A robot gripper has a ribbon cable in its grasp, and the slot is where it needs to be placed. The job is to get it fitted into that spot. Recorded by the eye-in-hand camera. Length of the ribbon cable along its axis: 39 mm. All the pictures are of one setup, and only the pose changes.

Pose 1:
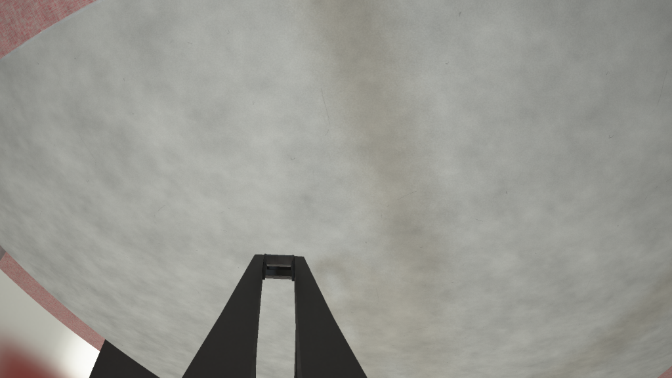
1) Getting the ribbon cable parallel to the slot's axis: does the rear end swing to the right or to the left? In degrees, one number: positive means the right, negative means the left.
0

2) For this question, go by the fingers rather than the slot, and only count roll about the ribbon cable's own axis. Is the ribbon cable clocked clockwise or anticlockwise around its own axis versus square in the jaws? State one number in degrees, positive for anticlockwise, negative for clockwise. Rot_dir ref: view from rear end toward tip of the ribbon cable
0

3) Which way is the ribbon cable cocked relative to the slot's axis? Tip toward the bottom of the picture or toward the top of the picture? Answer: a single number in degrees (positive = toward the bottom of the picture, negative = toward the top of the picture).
0

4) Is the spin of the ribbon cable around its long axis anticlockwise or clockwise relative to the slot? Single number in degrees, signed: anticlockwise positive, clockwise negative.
0
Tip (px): [278, 265]
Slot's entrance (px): [278, 267]

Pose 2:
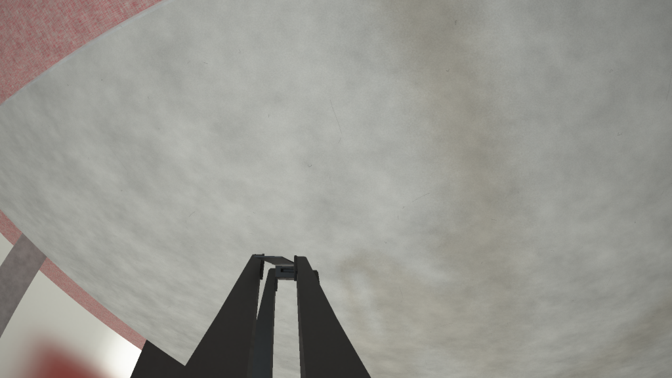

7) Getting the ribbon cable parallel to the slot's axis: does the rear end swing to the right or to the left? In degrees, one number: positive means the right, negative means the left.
8

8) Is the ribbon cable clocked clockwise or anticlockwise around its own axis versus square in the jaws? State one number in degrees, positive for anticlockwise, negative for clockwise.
0

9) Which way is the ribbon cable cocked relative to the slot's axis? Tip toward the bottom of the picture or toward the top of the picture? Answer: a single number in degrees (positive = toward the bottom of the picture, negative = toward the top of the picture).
-1

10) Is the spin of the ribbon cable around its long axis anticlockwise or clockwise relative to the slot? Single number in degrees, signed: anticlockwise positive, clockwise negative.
0
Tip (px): [287, 265]
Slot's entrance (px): [291, 270]

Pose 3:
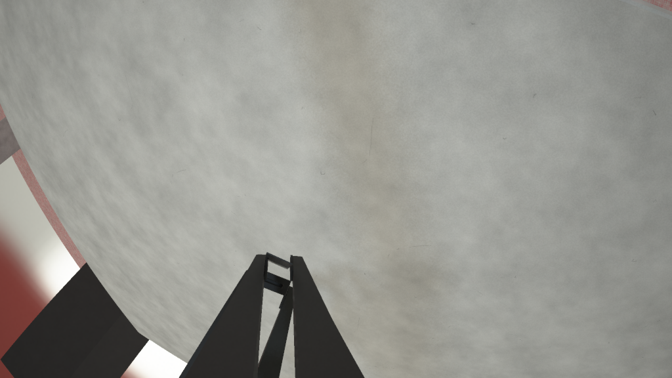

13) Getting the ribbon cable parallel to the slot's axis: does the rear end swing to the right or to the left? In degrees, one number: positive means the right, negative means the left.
1

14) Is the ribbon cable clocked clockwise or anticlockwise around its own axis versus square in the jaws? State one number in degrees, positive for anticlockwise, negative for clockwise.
-22

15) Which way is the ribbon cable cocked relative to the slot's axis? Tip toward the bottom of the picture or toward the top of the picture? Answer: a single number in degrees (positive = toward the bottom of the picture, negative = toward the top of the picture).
0

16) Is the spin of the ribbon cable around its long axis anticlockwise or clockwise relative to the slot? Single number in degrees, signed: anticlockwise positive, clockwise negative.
-2
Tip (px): [277, 263]
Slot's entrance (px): [271, 281]
